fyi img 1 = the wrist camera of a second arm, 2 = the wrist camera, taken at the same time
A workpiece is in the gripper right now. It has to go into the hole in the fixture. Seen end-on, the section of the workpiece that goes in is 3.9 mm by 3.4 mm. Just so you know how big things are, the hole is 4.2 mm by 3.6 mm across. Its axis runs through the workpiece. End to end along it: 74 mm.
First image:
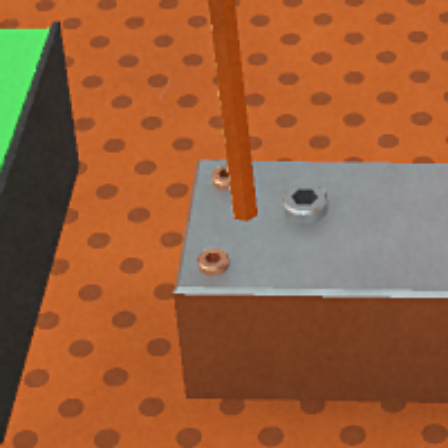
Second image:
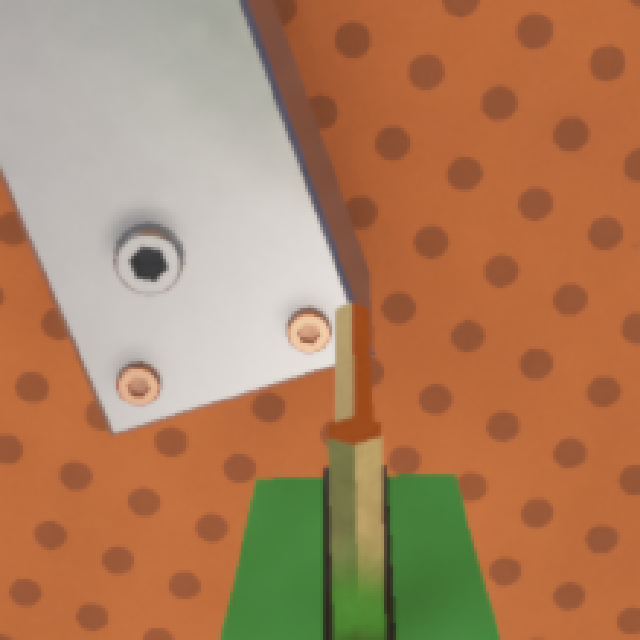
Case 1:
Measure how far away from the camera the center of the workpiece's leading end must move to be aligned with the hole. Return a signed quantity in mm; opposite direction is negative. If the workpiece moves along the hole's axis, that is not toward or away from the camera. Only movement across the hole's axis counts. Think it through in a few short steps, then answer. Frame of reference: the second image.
The second image: tip at (351, 318), hole at (148, 264)
The first image: tip at (245, 213), hole at (304, 196)
Let g be the gap along the axis, d the offset away from the second image's camera, and s the offset to the right in the second image
s ≈ 20.6 mm
In the second image it looks 1.4 mm out along the axis: 0.37 g + 0.92 d - 0.11 s = 1.4
In the first image it looks -1.9 mm out along the axis: 0.74 g + 0.33 d - 0.58 s = -1.9
Solving: g = 14.4 mm, d = -1.8 mm
Answer: 1.8

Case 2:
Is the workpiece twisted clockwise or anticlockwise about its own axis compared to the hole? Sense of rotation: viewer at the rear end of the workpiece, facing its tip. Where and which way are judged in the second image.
clockwise

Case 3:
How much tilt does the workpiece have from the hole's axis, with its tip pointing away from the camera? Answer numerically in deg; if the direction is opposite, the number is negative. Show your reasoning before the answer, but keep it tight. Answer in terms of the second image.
If it were straight, the workpiece would be seen about 23° from end-on
It's seen about 25° from end-on
Its rear end leans 25 - 23 = 2° further from the camera, so its tip points nearer to the camera
Answer: -2
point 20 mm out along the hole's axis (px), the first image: (299, 97)
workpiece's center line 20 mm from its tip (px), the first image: (232, 104)
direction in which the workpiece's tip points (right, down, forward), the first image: [0.04, 0.79, 0.61]
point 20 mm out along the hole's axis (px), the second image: (134, 342)
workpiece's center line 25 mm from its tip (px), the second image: (354, 438)
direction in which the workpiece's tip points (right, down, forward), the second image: [0.01, -0.50, 0.87]
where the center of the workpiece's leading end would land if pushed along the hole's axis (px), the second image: (349, 263)
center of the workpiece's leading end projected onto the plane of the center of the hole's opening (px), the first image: (251, 286)
